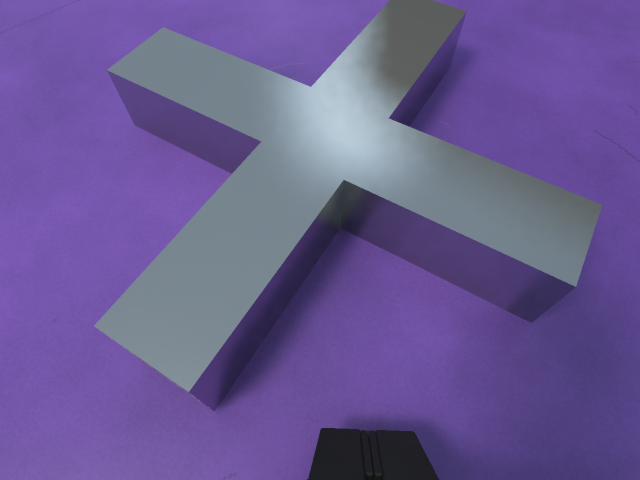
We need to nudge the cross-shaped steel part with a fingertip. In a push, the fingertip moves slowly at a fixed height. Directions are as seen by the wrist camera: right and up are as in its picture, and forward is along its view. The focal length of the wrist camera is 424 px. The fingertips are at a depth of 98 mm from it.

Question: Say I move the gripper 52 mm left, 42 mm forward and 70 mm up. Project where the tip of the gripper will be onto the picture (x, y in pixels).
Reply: (194, 185)

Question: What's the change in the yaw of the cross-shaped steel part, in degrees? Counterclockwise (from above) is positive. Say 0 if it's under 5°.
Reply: -38
